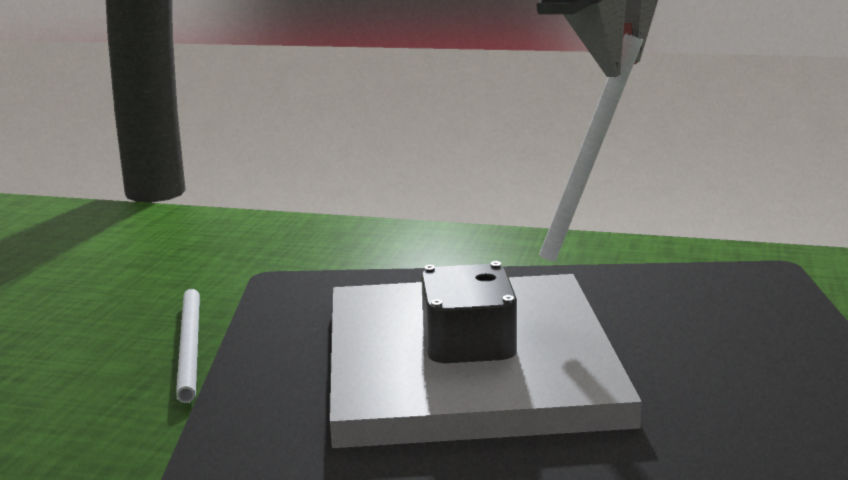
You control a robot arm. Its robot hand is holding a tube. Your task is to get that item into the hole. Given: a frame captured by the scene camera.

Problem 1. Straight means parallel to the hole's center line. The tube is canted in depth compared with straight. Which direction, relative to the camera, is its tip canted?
Toward the camera
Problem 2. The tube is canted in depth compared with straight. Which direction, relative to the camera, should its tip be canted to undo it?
Away from the camera
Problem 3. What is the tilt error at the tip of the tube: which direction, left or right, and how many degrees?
Left, 20°
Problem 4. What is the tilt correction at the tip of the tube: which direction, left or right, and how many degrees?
Right, 20°
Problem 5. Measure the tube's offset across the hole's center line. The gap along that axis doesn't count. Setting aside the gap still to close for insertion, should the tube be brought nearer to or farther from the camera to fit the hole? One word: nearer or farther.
nearer
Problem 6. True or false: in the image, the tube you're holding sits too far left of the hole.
False
